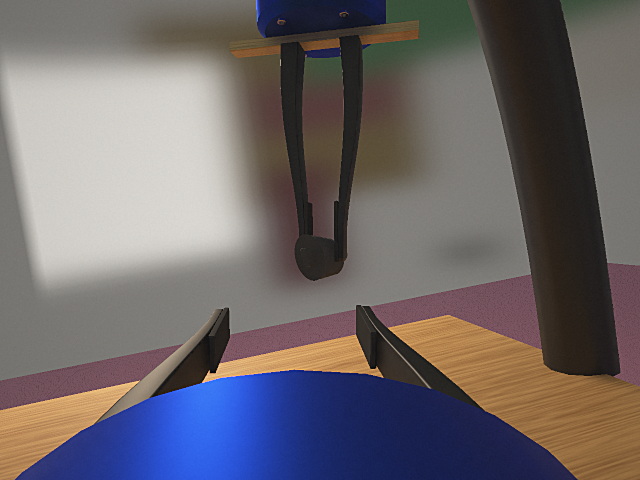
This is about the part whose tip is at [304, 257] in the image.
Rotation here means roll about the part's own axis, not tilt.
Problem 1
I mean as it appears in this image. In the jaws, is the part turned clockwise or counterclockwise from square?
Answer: Counterclockwise
